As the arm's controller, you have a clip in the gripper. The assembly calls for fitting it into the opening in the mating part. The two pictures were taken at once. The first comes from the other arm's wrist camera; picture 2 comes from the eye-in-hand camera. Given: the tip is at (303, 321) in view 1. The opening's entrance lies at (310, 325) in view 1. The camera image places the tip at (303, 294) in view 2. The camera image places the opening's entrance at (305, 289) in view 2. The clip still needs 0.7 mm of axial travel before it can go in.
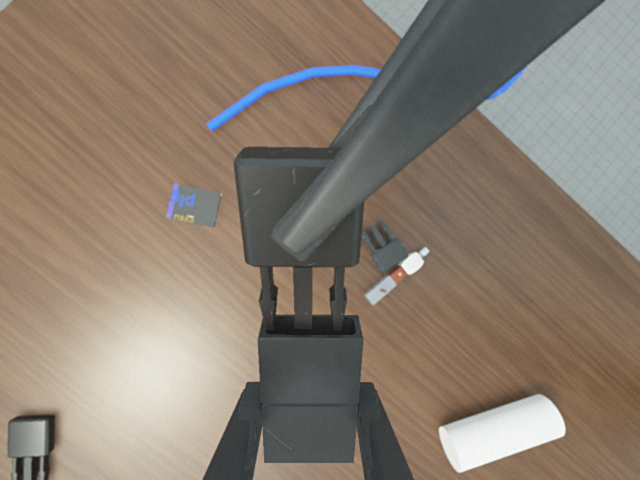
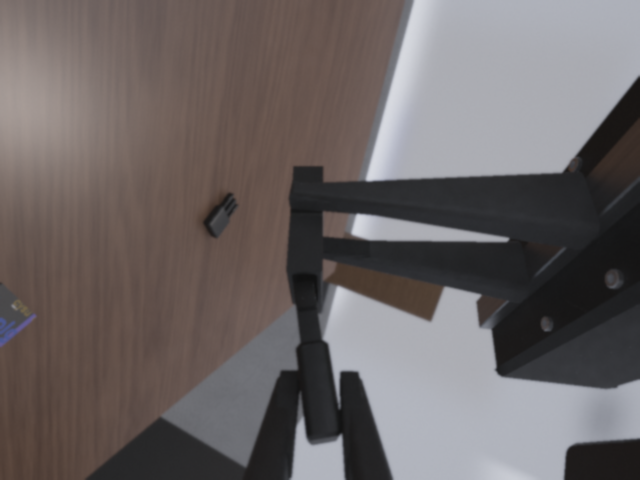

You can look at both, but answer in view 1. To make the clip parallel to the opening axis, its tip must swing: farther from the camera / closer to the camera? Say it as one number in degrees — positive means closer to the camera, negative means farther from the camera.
+9
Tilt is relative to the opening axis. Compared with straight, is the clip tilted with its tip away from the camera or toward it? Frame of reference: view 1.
It's tilted with its tip away from the camera.
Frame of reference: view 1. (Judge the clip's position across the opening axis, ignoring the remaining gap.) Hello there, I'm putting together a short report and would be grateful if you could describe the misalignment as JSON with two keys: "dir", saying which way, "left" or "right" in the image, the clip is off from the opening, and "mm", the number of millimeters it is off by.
{"dir": "left", "mm": 1.7}
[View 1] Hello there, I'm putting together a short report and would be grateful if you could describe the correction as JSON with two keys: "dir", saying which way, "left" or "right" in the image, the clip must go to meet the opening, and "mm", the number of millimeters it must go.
{"dir": "right", "mm": 1.7}
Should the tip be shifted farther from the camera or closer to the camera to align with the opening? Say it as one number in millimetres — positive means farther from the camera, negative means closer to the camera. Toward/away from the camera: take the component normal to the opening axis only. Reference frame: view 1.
-0.7
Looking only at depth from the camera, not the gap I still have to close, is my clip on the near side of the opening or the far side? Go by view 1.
It's on the far side.
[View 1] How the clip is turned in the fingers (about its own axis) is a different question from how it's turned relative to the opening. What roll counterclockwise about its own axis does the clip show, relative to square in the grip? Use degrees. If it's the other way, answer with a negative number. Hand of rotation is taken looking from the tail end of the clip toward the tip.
0
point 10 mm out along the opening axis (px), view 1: (311, 289)
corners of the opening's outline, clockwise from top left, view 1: (268, 316), (353, 317), (356, 335), (264, 334)
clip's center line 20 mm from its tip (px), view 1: (302, 252)
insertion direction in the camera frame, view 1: [-0.02, 0.92, 0.38]
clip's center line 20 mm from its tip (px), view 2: (312, 357)
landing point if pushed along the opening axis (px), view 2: (304, 291)
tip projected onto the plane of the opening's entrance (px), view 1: (303, 323)
